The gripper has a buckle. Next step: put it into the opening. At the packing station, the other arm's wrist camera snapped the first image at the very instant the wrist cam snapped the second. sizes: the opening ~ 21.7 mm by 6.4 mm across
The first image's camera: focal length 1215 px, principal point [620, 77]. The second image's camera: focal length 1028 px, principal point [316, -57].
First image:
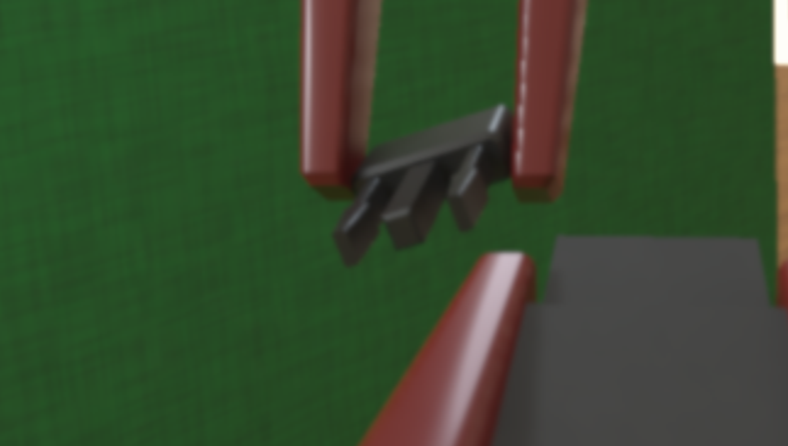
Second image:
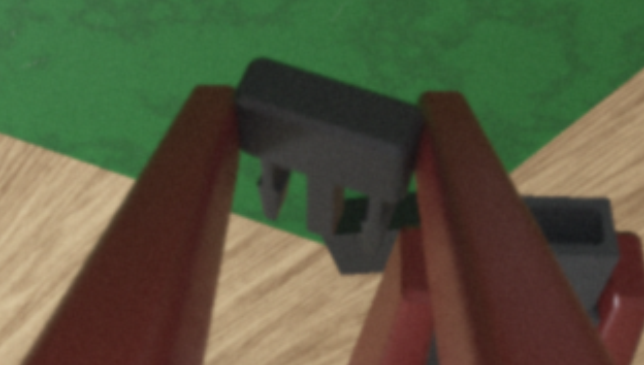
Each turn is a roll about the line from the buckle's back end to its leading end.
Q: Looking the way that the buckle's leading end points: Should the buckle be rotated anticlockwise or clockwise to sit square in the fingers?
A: anticlockwise
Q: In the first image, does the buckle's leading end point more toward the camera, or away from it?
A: toward
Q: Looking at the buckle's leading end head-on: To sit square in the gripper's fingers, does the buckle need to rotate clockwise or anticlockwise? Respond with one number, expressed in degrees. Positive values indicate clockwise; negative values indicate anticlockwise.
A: +19
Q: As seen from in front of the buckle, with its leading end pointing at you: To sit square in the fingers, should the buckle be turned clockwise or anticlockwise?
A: clockwise
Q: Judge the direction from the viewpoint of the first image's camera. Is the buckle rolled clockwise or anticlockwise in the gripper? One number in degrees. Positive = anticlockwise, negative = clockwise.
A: +19
